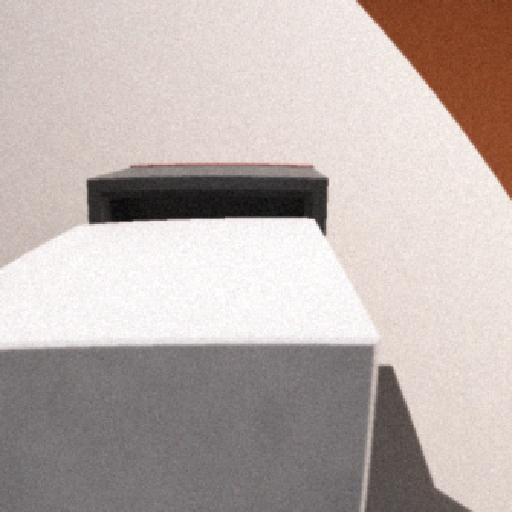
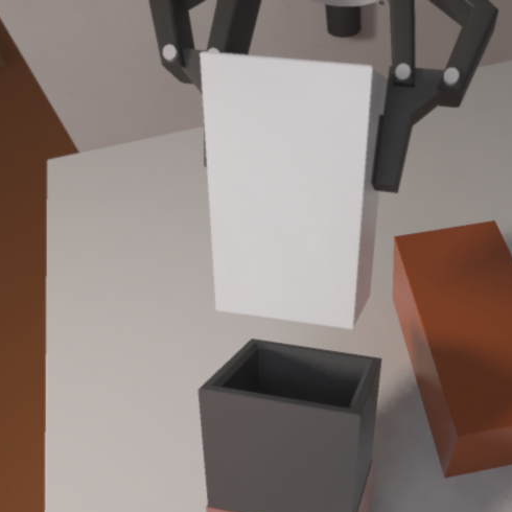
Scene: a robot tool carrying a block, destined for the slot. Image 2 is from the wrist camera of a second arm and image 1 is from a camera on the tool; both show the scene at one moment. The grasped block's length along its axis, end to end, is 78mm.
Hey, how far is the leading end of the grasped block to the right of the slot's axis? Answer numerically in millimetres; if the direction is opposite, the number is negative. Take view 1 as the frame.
1

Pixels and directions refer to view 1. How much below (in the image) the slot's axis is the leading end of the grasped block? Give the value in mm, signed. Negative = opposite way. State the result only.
1
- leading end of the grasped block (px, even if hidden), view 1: (197, 307)
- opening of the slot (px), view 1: (205, 272)
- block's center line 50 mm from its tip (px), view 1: (160, 405)
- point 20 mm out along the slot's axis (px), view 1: (197, 290)
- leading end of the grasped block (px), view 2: (299, 303)
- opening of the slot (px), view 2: (298, 371)
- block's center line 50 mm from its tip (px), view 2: (301, 162)
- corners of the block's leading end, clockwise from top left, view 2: (218, 311), (256, 282), (368, 297), (351, 329)
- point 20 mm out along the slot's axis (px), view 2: (299, 326)
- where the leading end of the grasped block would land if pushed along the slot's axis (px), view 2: (297, 369)
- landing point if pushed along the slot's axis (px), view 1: (208, 277)

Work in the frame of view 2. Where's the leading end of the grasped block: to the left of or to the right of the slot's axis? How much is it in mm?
0 mm
